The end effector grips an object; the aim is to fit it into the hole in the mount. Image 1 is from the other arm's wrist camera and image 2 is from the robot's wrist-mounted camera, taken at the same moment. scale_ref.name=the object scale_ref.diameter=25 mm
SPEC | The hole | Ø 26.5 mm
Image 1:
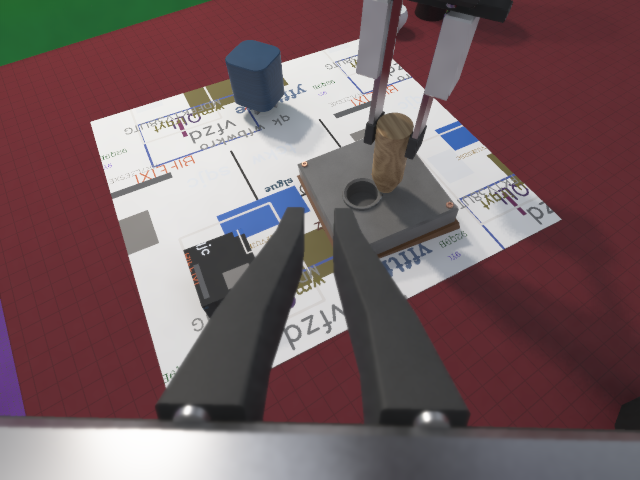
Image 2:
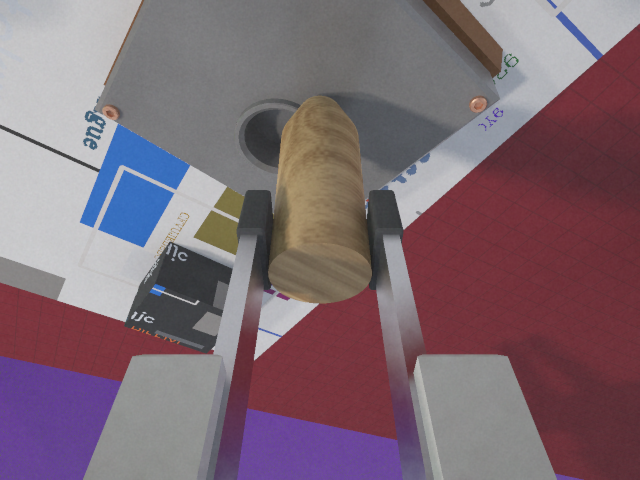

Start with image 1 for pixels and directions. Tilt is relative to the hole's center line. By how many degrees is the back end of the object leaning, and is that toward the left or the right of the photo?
3.2°, toward the right.
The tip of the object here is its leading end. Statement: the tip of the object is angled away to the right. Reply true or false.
false
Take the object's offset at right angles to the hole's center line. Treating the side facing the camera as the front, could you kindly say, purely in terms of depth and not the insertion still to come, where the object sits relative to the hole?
Behind it
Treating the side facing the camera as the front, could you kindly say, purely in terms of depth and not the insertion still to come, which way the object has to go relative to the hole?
Toward the front
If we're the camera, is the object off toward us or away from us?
away from us
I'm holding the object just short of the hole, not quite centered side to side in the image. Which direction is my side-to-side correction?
Leftward.
